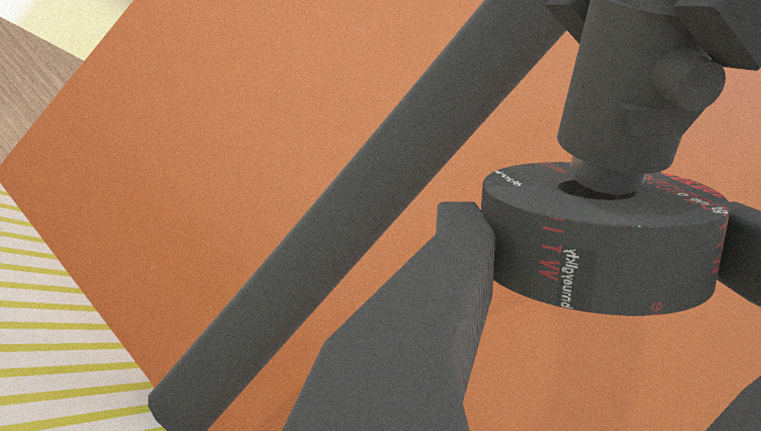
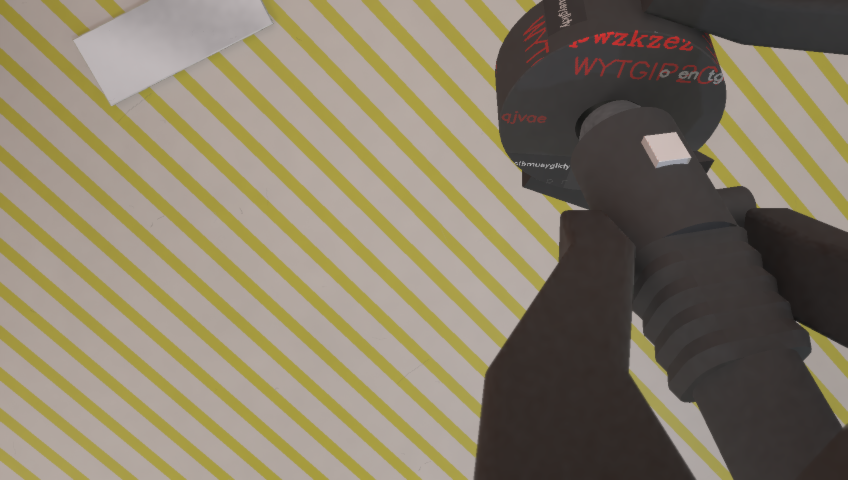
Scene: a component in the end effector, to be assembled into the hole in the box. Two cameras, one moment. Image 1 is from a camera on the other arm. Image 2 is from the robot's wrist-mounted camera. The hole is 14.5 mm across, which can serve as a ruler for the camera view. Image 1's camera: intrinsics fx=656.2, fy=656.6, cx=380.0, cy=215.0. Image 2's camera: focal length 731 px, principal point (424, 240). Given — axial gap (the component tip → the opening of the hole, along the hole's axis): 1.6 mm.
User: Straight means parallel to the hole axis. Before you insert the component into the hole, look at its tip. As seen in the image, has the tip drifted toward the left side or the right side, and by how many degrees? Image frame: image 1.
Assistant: The left side, 8.3 degrees
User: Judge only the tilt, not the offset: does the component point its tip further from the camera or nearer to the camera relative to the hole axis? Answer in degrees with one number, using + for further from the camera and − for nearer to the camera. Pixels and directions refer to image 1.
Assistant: +11.2
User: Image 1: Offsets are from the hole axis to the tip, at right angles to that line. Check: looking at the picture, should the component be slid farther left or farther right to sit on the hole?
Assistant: Farther left
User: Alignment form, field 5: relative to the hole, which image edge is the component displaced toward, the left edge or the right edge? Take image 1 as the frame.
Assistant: Right edge
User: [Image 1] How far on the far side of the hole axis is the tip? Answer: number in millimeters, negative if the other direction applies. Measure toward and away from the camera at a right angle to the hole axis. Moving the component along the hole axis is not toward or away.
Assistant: +2.2
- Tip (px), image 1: (604, 179)
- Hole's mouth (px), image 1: (596, 189)
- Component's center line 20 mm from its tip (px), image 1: (633, 80)
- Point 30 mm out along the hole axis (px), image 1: (615, 27)
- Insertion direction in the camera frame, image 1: [-0.02, 0.95, 0.31]
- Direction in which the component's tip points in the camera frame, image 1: [-0.09, 0.85, 0.52]
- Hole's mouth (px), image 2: (610, 125)
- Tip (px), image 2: (609, 122)
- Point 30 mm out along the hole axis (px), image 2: (634, 244)
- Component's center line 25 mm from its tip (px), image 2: (661, 219)
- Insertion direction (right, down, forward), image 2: [0.01, -0.81, 0.58]
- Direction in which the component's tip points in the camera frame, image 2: [-0.23, -0.79, 0.56]
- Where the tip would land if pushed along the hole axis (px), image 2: (608, 117)
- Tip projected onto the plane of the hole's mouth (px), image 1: (603, 187)
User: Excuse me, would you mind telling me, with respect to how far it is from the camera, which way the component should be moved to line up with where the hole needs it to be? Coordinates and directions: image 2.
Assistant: Farther from the camera
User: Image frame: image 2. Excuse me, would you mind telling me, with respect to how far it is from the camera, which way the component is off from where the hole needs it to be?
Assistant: Too near the camera
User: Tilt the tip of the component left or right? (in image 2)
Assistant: Right
